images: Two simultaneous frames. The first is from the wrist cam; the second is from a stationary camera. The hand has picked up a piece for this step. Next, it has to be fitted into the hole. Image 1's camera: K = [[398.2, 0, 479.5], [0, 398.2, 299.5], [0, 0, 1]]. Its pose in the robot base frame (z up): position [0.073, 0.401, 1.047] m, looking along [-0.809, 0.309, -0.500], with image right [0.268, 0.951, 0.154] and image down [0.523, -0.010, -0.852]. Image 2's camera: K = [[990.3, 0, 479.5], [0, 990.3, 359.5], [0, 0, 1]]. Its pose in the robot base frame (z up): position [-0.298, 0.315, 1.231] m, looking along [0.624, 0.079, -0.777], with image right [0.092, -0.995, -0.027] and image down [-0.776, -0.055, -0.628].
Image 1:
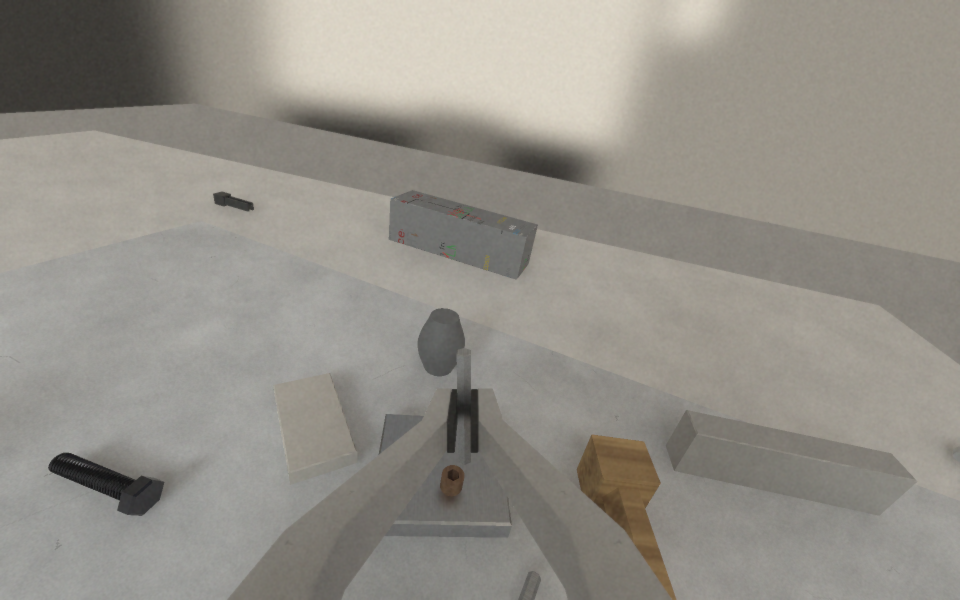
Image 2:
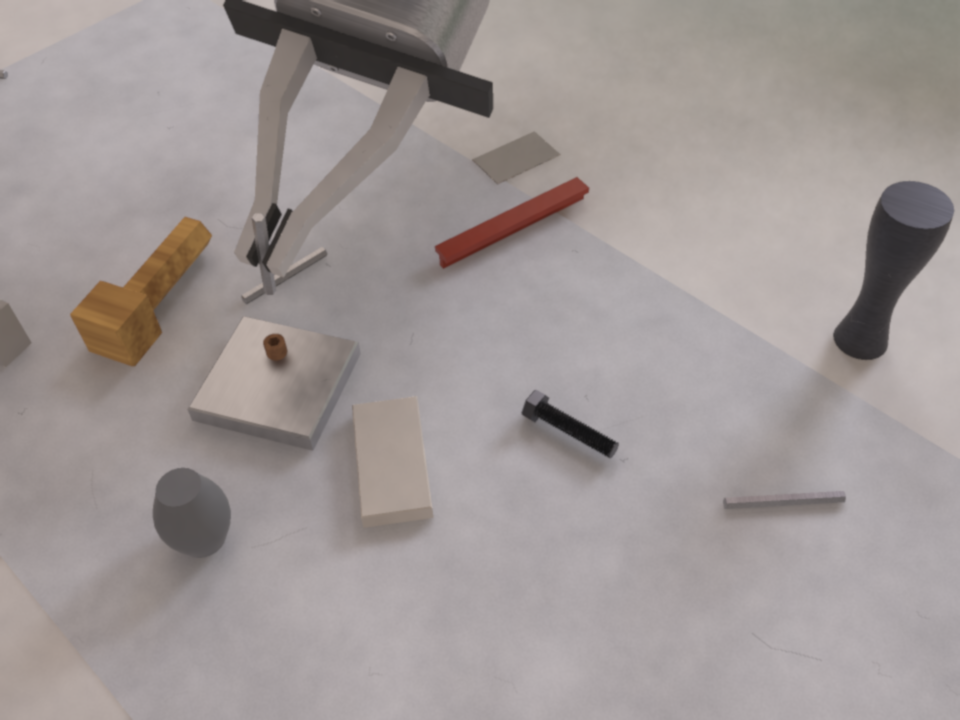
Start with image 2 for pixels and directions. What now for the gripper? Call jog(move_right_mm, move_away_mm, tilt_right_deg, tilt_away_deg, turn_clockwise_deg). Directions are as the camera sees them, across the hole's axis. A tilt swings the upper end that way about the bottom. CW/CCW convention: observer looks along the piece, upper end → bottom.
jog(-4.5, -8.6, -4, 8, -4)
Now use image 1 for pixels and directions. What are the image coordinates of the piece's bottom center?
[464, 460]
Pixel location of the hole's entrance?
[453, 474]
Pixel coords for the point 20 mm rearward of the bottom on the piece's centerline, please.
[464, 419]
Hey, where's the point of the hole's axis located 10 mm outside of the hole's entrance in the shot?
[456, 459]
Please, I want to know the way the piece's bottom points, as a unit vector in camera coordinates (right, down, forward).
[-0.01, 0.89, 0.45]
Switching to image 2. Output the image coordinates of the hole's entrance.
[273, 341]
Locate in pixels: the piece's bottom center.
[270, 291]
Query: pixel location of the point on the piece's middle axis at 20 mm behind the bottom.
[265, 262]
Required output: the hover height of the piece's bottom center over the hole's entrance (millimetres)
22
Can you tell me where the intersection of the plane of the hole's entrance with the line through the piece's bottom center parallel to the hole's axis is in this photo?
[279, 325]
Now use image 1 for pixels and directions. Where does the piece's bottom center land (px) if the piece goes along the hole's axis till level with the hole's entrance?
[457, 496]
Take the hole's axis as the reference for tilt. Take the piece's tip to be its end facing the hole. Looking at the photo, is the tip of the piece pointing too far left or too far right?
It's pointing too far right.
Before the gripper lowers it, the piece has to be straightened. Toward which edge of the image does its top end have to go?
Right
